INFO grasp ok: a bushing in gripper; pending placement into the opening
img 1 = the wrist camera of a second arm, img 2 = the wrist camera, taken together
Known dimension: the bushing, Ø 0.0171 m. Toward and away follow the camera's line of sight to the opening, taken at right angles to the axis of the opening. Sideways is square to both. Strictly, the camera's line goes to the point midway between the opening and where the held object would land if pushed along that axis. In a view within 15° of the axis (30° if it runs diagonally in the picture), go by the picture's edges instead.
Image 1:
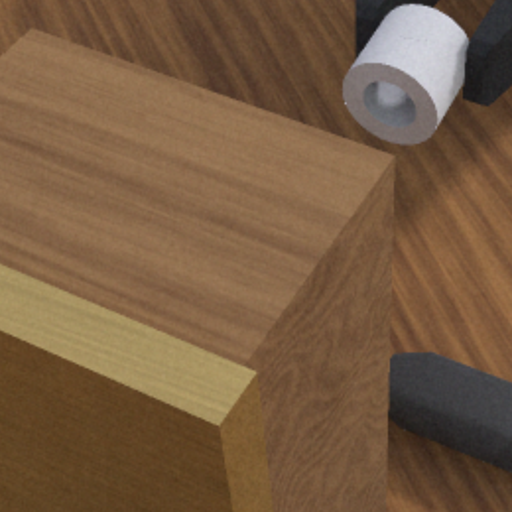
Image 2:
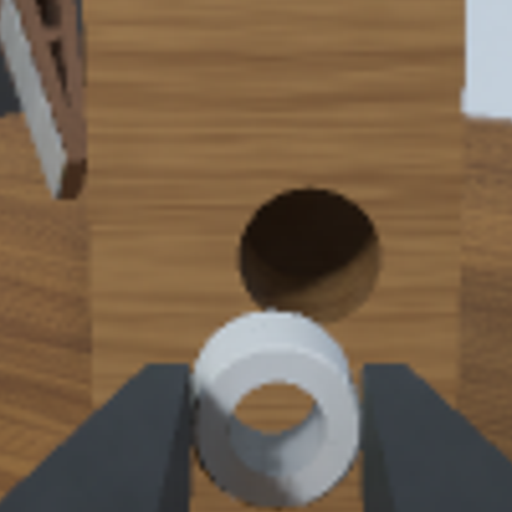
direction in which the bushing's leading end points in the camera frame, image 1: [-0.41, 0.73, -0.55]
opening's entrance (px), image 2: [309, 258]
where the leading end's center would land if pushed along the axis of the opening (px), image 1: [235, 309]
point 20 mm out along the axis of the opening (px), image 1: [275, 193]
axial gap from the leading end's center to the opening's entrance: 49 mm
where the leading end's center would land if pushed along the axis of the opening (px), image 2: [272, 279]
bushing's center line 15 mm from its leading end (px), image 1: [425, 48]
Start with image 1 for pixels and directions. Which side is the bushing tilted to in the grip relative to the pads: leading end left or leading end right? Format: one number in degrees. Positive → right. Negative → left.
2
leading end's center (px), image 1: [389, 104]
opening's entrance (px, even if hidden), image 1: [203, 284]
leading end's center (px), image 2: [271, 389]
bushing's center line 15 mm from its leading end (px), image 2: [277, 426]
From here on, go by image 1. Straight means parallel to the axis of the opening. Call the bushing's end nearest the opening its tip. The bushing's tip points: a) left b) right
b
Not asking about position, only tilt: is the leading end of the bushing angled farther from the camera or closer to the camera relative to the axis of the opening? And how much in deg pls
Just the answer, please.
farther, 2°
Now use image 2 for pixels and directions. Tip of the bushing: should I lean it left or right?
Right.
